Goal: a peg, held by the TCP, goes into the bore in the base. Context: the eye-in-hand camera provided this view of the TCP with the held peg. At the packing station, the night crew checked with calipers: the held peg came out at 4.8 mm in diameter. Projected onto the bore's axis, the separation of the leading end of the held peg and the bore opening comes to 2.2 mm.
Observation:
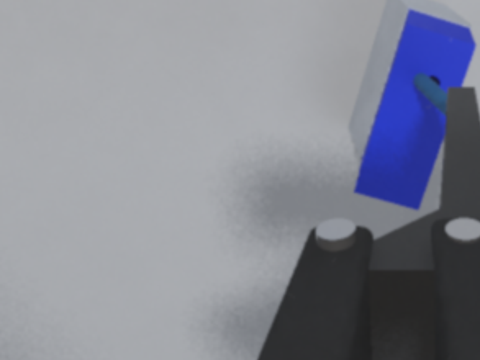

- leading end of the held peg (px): (420, 80)
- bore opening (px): (432, 83)
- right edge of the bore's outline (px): (440, 83)
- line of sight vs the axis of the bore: 16.5°
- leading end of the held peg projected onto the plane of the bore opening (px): (420, 78)

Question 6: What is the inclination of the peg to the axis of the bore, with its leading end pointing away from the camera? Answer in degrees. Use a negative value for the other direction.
0.2

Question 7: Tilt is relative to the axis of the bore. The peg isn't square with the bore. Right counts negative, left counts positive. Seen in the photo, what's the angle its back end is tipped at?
-15.9°

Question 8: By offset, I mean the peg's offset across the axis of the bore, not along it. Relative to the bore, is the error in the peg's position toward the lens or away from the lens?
Toward the lens
